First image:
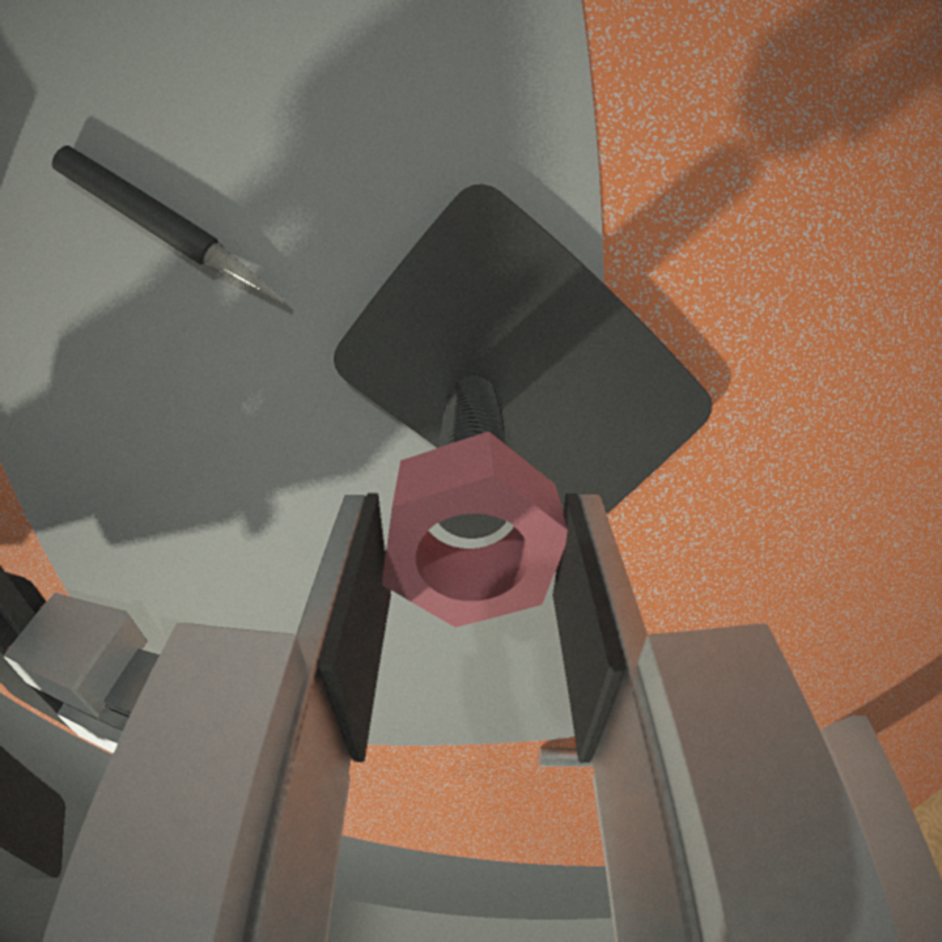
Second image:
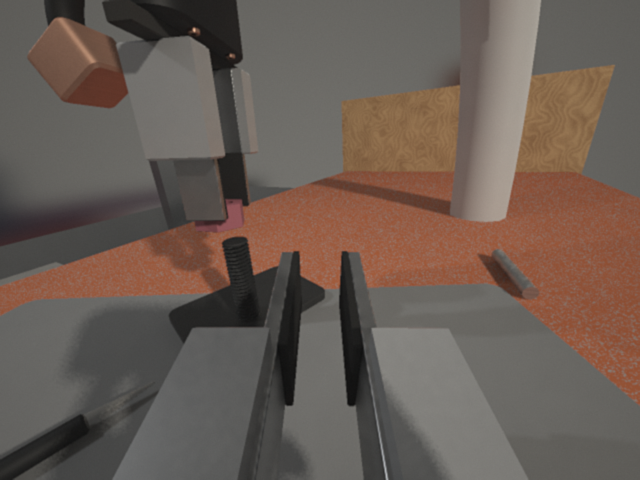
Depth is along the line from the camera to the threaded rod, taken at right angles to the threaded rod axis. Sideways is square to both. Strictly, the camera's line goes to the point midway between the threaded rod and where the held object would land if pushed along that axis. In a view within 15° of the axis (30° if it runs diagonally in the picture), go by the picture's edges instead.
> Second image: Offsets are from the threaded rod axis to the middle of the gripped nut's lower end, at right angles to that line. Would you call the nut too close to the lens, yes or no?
No

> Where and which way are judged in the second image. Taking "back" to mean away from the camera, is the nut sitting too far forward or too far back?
too far back

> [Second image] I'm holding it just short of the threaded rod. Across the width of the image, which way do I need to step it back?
To the right.

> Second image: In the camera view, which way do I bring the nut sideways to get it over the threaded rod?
To the right

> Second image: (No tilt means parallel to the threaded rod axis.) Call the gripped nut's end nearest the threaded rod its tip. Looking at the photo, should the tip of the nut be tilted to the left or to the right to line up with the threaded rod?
To the right.

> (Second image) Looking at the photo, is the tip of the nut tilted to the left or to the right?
To the left.

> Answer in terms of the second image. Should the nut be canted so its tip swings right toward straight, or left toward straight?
Right

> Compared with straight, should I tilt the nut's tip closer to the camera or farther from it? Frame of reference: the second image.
Farther from the camera.

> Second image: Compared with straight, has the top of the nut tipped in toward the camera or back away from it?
It has tipped 2 degrees back away from the camera.

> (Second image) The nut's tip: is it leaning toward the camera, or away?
toward
